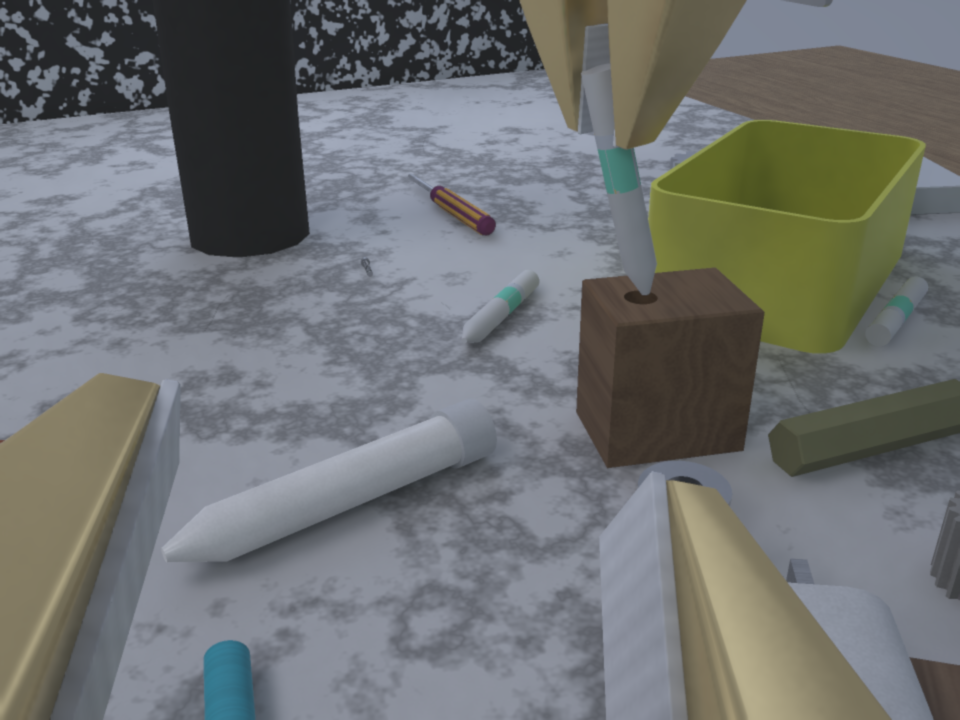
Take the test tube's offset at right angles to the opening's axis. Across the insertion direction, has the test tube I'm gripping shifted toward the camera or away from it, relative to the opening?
It has shifted toward the camera.
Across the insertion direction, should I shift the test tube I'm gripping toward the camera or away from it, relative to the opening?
I should shift it away from the camera.
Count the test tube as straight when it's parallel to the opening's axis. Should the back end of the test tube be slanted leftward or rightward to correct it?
It should be slanted rightward.
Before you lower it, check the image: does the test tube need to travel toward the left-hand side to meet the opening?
Yes
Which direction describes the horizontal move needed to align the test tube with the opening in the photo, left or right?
Left
